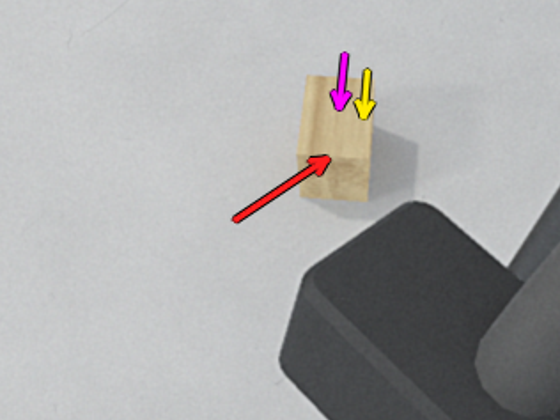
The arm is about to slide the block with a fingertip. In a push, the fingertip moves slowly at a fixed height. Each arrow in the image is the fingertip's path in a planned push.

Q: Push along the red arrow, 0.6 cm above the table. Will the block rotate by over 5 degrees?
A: Yes
